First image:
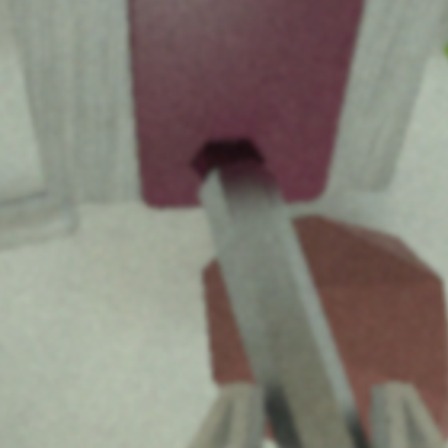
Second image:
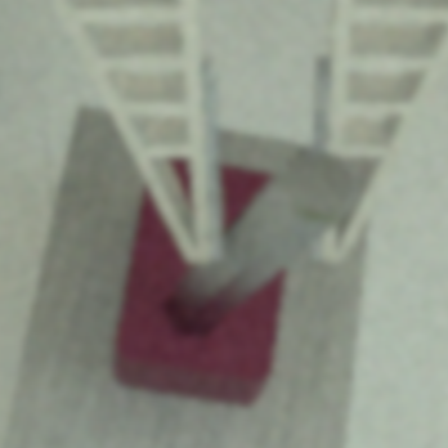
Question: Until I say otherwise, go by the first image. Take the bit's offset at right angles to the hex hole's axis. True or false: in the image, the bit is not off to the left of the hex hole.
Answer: True

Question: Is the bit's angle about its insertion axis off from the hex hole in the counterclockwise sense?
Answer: Yes.

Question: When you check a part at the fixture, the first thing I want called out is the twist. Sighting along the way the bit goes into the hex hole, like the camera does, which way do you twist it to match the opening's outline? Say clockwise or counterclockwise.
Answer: clockwise

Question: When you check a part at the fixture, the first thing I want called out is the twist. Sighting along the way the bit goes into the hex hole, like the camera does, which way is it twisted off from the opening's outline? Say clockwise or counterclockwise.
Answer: counterclockwise

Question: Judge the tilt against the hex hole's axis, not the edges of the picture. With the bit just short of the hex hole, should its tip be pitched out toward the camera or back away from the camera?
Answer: Back away from the camera

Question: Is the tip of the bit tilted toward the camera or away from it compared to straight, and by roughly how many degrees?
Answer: Toward the camera, 7°

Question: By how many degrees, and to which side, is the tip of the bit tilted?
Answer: 9° to the left

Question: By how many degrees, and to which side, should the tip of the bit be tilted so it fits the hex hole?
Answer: 9° to the right

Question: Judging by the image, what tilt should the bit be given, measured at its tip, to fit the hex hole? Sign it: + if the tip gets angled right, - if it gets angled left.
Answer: 9°
